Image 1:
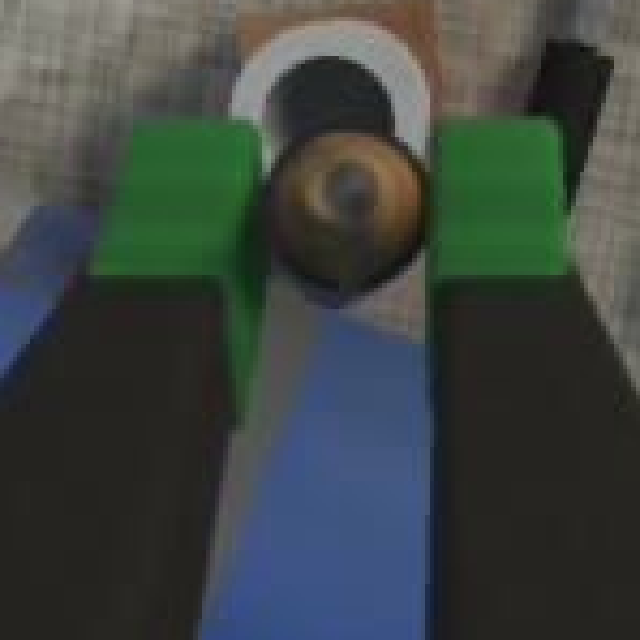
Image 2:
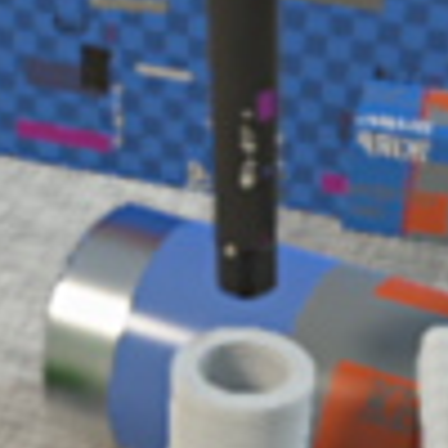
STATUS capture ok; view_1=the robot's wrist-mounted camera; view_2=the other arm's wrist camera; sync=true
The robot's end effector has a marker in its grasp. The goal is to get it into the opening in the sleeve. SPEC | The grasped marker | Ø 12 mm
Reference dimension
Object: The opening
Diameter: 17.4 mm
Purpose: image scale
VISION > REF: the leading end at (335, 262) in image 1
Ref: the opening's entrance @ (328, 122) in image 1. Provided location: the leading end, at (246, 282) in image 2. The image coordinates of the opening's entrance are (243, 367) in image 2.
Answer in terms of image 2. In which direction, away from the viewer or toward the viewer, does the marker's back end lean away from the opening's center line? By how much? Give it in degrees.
toward, 10°
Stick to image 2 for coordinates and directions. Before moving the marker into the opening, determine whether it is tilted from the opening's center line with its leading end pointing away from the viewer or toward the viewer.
away
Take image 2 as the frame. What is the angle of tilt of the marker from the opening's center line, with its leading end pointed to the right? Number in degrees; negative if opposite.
4
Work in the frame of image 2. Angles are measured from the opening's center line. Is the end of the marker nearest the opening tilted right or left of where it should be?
right
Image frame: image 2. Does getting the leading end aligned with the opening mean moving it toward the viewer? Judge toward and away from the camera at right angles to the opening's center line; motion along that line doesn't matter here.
yes
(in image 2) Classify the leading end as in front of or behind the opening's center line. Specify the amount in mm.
behind, 17.5 mm
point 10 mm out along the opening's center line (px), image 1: (323, 127)
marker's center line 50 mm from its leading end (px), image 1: (339, 244)
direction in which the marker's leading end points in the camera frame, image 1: [-0.12, 0.03, 0.99]
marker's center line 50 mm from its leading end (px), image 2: (243, 56)
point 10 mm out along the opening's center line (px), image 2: (247, 321)
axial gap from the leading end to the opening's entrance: 7.4 mm
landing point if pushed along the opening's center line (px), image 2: (244, 315)
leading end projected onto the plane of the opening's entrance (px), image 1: (338, 254)
